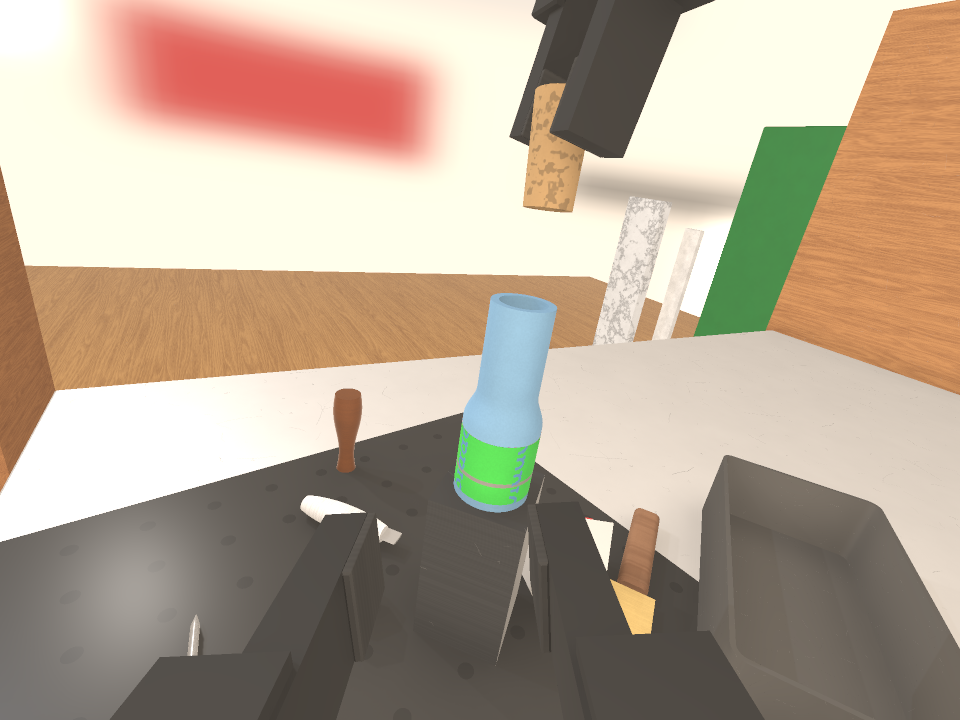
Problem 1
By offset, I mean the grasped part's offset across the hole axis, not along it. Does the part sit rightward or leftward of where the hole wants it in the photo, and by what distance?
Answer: Rightward, 2.5 mm

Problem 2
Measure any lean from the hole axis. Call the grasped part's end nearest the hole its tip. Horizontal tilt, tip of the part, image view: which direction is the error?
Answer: Right

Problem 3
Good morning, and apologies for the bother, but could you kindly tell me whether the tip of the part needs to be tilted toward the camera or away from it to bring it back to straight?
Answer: Away

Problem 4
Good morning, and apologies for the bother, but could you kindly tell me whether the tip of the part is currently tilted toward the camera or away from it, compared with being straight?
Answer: Toward

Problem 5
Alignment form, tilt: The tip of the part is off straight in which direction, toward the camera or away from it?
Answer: The tip is off straight by 7° toward the camera.
